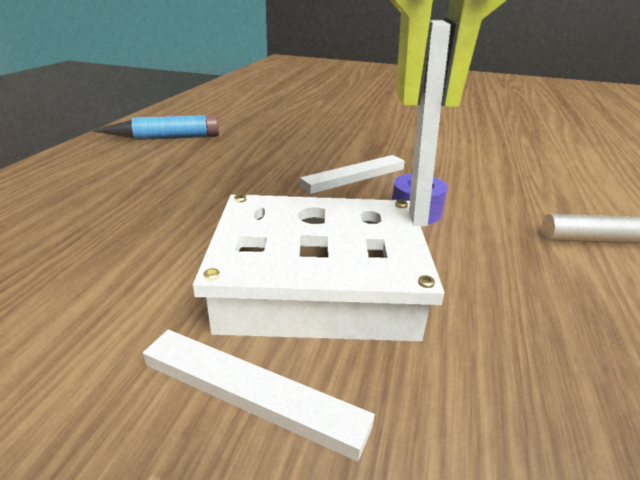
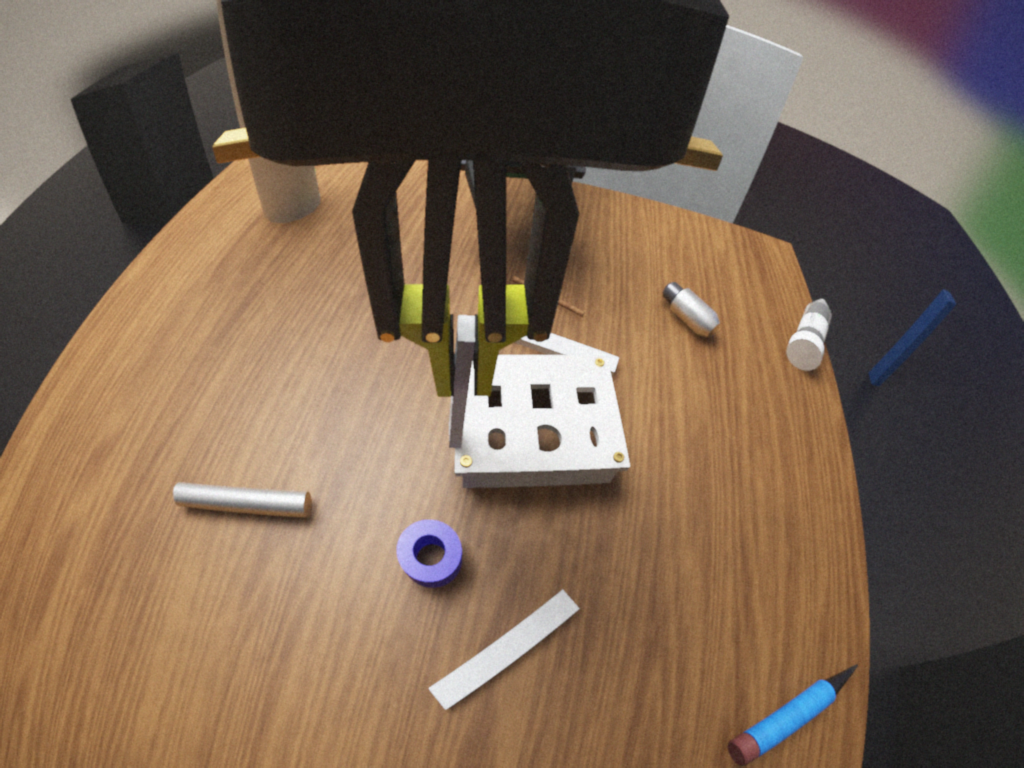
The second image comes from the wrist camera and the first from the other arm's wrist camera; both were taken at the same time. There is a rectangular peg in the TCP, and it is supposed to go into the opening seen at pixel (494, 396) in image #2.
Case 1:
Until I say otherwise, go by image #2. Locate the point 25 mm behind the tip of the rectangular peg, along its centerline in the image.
[457, 411]

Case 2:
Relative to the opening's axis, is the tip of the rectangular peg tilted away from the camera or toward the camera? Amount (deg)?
Toward, 1.4°

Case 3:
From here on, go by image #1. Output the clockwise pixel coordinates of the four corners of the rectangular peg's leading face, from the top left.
[408, 212], [422, 211], [427, 226], [413, 226]

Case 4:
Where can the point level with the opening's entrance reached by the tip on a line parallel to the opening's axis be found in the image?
[417, 220]

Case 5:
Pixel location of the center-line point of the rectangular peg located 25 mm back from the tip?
[422, 169]

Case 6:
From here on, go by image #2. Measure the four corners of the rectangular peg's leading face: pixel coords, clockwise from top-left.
[448, 426], [461, 426], [461, 448], [448, 448]

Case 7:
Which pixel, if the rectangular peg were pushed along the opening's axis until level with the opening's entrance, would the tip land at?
[455, 437]

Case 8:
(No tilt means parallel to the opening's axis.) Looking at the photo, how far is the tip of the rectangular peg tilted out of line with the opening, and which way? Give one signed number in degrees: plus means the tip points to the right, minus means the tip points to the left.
-4.0°

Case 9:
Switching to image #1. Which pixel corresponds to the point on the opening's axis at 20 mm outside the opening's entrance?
[381, 205]

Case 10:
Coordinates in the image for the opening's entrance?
[376, 248]

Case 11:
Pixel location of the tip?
[417, 219]

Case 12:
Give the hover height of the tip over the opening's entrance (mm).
0.5 mm

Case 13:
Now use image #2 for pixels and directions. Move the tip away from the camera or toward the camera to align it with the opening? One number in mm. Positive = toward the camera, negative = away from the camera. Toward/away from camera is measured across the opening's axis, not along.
-26.3

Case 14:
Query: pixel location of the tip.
[454, 437]

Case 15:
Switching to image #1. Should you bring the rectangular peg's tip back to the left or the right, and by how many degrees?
The left, 3.7°
